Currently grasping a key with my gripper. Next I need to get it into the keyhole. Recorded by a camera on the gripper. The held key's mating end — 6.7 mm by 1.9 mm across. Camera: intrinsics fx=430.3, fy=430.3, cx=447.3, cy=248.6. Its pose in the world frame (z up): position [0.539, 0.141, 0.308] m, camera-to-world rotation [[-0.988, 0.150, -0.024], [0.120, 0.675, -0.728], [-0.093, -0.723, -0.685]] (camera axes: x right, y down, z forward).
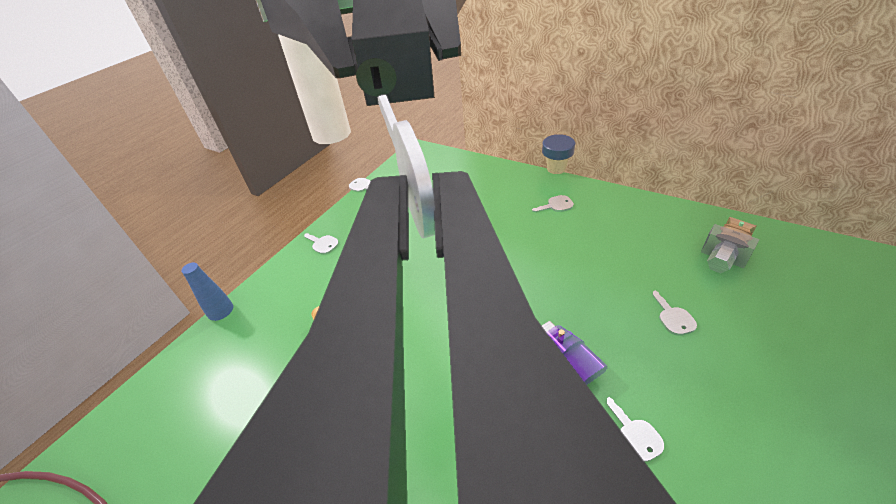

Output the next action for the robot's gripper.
Swing the key's back end 11 deg to the left and 4 deg toward the viewer, pivoting on its tip. Move the key 1 mm to the left and 3 mm away from the viewer. Then guide it straight in.
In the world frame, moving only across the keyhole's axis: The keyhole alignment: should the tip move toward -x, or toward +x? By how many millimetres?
+x, 2 mm
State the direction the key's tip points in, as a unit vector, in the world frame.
[0.18, -0.96, 0.20]
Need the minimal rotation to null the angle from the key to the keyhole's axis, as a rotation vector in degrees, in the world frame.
[5, -1, -11]
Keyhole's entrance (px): [376, 77]
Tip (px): [381, 99]
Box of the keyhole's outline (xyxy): [369, 66, 382, 89]
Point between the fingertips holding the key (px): [420, 178]
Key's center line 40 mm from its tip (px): [420, 197]
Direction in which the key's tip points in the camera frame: [-0.31, -0.76, 0.56]
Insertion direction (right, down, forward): [-0.13, -0.75, 0.65]
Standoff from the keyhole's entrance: 19 mm
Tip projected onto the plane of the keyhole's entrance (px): [379, 68]
